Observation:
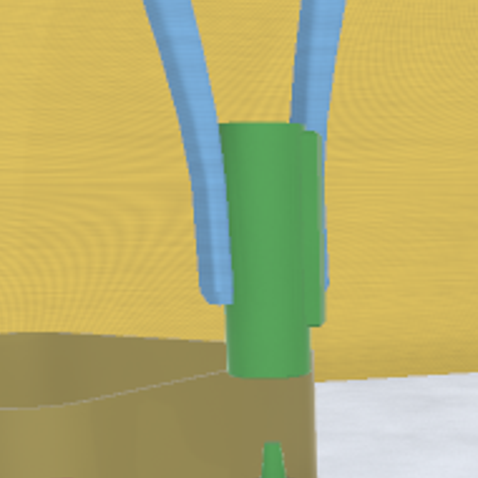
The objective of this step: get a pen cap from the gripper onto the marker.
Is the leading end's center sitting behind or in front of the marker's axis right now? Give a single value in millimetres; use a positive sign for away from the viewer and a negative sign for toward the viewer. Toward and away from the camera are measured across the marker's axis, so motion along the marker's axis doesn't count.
0

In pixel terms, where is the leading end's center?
[269, 373]

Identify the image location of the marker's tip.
[272, 442]

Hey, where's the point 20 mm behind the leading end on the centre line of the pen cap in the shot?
[265, 245]

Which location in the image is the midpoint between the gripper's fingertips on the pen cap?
[266, 301]

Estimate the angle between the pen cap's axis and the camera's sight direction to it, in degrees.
82

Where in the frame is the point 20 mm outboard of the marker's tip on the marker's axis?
[267, 318]

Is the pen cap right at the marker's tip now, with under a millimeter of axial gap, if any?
No

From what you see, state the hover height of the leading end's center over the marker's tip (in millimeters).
11

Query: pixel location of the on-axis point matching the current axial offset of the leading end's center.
[269, 373]

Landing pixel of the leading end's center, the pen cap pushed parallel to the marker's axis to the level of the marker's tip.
[272, 442]
